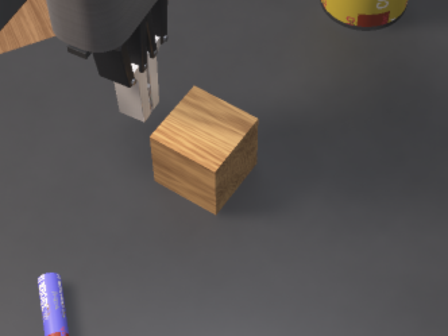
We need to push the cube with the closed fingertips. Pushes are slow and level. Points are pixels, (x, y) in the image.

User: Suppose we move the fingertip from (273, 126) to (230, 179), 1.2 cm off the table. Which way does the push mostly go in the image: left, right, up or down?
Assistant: down

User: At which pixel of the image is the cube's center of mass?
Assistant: (205, 150)

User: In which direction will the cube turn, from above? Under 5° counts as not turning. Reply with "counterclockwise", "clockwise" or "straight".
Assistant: clockwise
